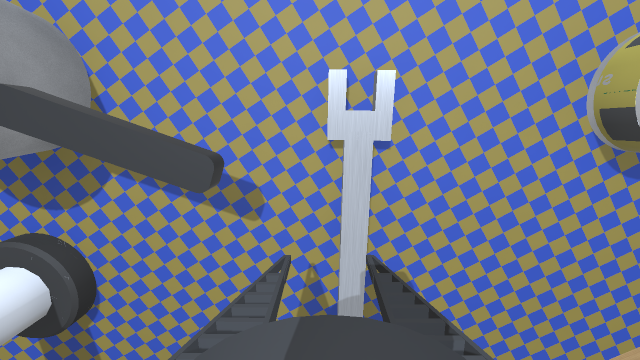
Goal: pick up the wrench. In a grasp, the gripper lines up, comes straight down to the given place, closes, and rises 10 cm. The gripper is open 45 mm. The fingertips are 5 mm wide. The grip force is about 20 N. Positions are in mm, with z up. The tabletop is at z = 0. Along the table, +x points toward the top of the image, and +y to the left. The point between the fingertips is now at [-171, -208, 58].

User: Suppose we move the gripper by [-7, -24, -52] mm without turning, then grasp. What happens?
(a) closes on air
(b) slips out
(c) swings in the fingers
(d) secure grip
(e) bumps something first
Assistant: d
